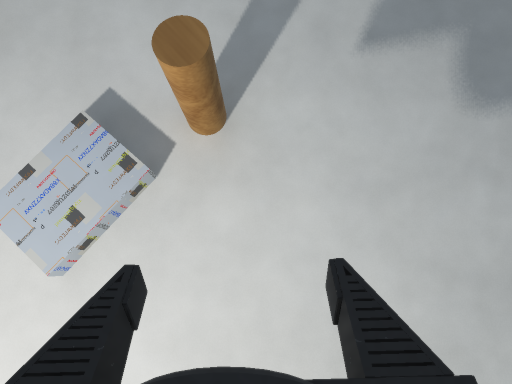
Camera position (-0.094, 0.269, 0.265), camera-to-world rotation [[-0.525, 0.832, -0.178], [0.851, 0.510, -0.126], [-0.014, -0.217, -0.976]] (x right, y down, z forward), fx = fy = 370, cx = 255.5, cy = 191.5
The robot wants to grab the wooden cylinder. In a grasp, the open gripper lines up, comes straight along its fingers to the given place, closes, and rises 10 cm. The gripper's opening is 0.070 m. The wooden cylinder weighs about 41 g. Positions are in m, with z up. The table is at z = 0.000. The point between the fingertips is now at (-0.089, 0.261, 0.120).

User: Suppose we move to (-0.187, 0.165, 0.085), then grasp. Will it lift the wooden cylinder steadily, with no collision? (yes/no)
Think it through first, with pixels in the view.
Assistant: Open fingertips: (125, 30) and (251, 26)
Their height above the table: 0.085 m
Way in: clear.
The fingers overlap it by 0.026 m from their tips.
Width at the pads: 0.029 m
Once gripped, the pads press on it head-on.
Weight: about 41 g
Center of mass: (196, 86)
The pads can hold that.
Answer: yes

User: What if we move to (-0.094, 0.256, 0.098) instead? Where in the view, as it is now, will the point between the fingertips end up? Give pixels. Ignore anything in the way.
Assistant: (235, 260)

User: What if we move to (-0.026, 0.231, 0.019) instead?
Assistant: (152, 336)

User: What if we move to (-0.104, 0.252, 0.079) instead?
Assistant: (242, 240)

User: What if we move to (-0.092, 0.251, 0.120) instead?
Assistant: (219, 255)

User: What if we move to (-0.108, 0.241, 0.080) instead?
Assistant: (228, 220)

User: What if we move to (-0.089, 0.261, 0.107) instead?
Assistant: (237, 275)

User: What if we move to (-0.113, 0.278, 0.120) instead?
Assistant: (305, 243)

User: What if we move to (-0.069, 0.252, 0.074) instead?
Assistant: (205, 299)
